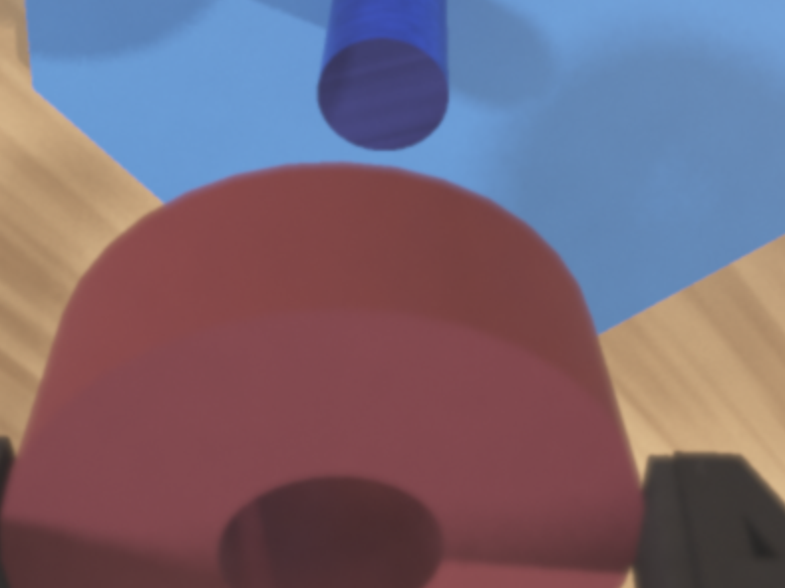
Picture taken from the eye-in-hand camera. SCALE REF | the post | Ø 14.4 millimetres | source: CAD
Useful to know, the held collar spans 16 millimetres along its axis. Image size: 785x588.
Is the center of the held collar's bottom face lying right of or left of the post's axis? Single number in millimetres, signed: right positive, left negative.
-2.3
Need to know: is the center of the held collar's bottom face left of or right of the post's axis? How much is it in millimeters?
2.3 mm left
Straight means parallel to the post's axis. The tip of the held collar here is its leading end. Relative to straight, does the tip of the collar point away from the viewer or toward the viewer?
away
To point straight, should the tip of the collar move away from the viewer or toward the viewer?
toward
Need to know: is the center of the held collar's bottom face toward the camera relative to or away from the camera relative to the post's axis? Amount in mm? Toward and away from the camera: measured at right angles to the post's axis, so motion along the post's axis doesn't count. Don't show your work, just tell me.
3.8 mm away
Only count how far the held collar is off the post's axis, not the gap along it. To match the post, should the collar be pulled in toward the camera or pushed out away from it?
Pulled in
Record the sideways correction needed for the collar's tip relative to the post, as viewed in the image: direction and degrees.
Right, 4°
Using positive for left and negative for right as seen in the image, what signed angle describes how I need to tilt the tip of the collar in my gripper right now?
-4°
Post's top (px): (383, 96)
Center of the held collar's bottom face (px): (332, 384)
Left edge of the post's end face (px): (316, 90)
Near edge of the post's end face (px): (388, 38)
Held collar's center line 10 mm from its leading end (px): (332, 481)
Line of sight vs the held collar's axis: 44°
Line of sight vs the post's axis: 31°
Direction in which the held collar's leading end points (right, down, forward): [-0.10, -0.53, 0.84]
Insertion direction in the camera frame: [-0.02, -0.56, 0.83]
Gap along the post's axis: 39.0 mm
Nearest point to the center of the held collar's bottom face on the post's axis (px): (364, 352)
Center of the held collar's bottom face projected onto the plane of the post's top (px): (359, 124)
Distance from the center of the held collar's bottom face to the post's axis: 4.5 mm
